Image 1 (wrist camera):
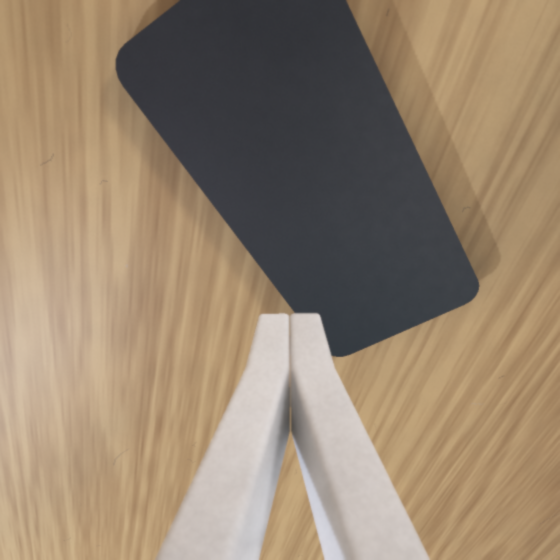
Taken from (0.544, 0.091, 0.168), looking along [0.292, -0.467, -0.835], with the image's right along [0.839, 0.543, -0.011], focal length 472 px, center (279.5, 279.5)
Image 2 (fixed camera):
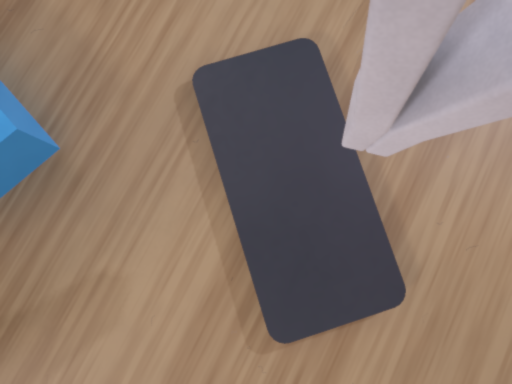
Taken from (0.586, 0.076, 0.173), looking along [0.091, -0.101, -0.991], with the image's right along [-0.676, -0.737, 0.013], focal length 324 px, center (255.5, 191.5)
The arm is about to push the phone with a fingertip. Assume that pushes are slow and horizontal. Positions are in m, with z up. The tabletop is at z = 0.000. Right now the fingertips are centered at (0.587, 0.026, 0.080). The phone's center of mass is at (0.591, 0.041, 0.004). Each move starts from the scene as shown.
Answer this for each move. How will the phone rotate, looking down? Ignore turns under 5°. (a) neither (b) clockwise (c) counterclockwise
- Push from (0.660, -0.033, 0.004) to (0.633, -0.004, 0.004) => a
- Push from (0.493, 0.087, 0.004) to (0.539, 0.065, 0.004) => a
